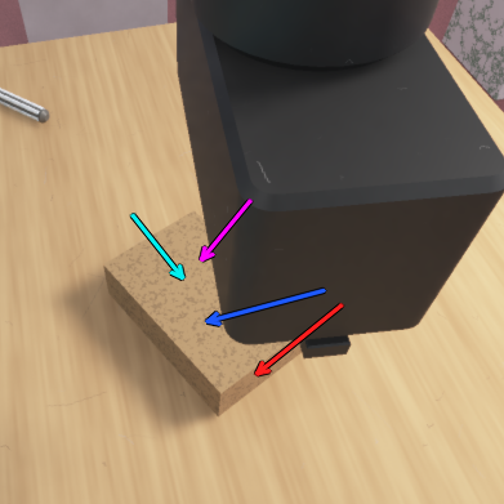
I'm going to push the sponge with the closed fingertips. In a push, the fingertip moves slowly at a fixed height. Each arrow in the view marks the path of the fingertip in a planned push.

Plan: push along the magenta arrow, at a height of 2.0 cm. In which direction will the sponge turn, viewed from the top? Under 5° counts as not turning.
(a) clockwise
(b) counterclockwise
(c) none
b
